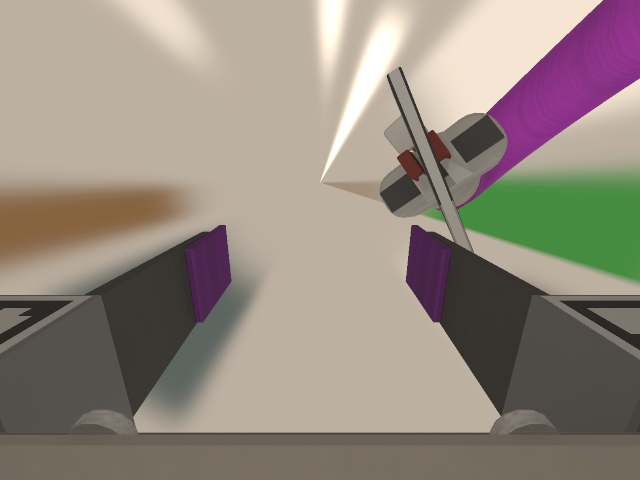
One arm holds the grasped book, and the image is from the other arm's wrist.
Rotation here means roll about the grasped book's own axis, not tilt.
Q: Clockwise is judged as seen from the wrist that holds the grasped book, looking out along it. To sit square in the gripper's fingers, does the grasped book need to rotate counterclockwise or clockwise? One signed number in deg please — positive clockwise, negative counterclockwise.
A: +13
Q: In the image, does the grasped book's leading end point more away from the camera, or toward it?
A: Toward
